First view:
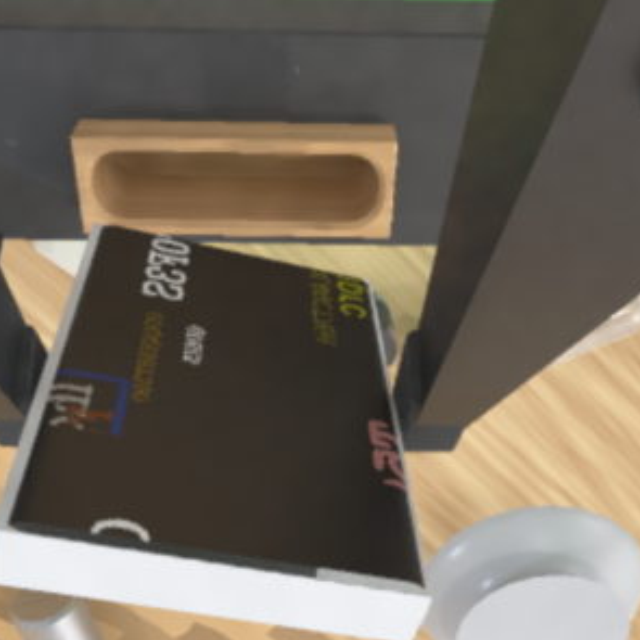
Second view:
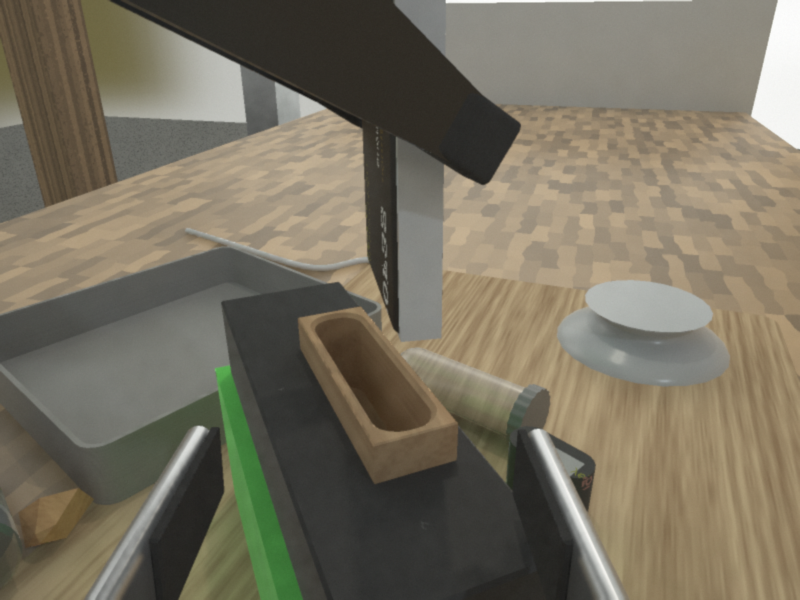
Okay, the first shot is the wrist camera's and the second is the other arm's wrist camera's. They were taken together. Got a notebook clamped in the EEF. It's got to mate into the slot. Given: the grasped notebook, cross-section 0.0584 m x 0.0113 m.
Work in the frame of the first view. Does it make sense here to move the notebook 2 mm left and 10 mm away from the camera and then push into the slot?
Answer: Not yet. That move goes the wrong way. Turn the notebook 13 deg counterclockwise, as seen from its tail end. Shift the notebook 2 mm left and 10 mm towards the camera. Then guide it straight in.
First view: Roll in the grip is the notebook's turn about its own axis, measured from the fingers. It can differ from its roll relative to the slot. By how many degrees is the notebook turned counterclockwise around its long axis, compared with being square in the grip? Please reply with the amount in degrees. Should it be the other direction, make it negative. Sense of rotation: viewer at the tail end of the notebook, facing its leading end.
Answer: -13
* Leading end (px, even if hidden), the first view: (233, 274)
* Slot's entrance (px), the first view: (235, 189)
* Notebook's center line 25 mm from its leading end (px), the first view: (230, 335)
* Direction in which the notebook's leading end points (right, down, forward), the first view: [-0.03, -0.63, 0.77]
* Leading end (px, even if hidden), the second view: (399, 290)
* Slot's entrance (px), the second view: (366, 362)
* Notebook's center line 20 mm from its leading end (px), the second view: (398, 218)
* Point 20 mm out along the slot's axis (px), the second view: (363, 296)
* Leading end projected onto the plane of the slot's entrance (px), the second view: (399, 354)
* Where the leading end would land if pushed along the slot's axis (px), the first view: (238, 234)
